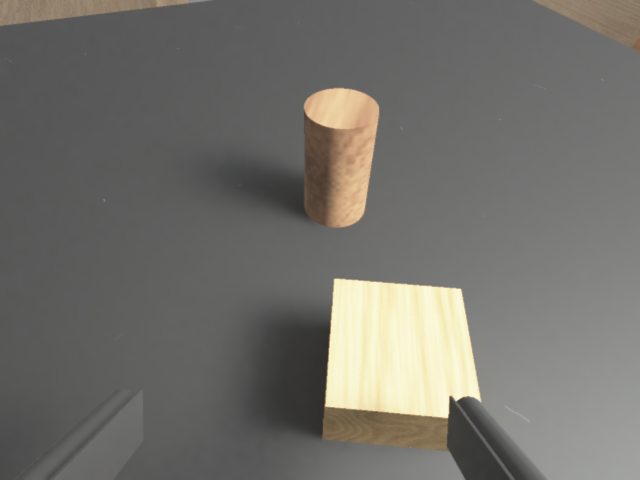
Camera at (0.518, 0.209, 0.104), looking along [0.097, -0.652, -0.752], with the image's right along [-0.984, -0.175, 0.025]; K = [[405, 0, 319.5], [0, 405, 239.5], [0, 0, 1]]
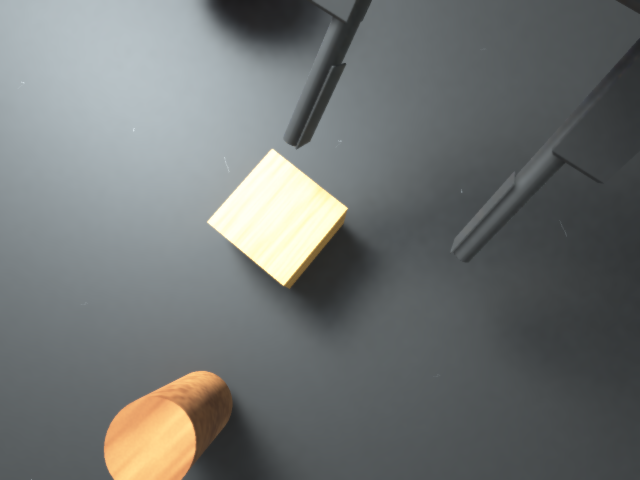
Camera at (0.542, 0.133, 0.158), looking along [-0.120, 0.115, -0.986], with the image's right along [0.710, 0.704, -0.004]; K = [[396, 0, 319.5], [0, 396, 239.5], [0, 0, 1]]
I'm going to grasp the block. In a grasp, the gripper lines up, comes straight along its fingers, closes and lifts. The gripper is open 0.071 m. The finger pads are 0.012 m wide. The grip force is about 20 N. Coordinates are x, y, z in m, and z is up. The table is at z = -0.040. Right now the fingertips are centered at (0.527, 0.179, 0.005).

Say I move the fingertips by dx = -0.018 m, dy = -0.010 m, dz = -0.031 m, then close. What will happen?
It slips out as the fingers close.
